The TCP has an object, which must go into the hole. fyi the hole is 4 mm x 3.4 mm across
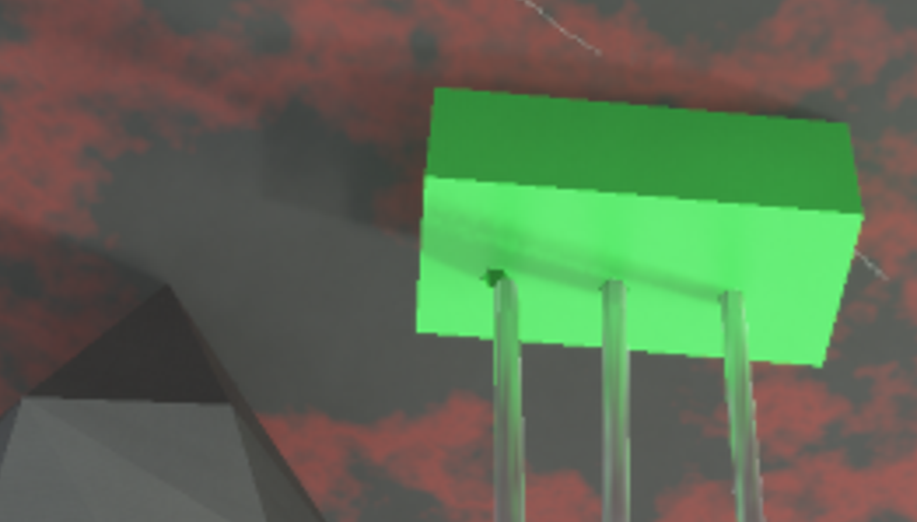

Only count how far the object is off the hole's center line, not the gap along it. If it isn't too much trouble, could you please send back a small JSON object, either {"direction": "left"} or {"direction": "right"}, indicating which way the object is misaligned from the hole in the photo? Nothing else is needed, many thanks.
{"direction": "right"}
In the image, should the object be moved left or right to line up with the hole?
Left
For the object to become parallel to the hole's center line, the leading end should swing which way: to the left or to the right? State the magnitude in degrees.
2° right
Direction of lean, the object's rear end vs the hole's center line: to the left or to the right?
Right
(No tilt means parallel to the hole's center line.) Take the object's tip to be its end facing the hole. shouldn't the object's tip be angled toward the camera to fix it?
yes
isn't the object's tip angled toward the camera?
no
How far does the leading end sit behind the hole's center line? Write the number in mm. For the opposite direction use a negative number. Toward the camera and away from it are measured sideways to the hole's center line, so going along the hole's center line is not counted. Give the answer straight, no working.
-0.3
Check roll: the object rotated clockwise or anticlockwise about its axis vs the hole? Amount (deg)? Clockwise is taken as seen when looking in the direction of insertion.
Can't tell exactly from this view: probably between 11° clockwise and 32° anticlockwise. A closer look or another angle would help.
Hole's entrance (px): (495, 279)
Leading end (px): (506, 287)
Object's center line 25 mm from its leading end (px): (507, 376)
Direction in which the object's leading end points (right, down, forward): [-0.01, -0.56, 0.83]
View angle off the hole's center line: 39°
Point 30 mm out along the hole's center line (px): (487, 419)
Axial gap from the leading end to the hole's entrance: 2.2 mm
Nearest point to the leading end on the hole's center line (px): (495, 288)
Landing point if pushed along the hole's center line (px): (506, 278)
